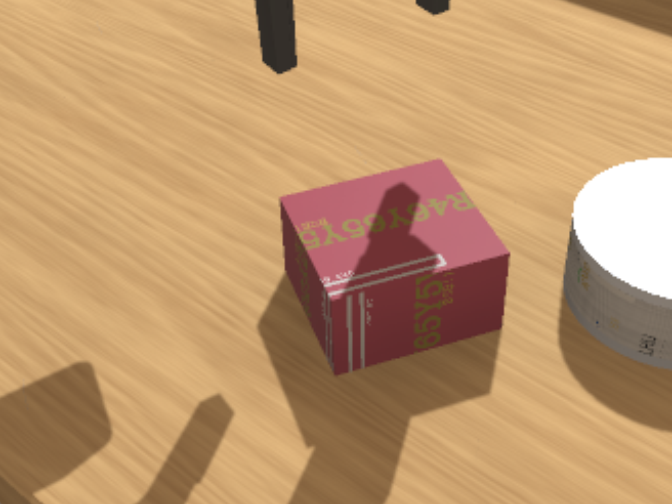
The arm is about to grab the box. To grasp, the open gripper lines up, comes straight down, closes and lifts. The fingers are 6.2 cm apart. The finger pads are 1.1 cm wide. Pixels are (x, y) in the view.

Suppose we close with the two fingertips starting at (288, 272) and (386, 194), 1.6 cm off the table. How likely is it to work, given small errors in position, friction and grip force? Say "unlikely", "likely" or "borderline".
unlikely
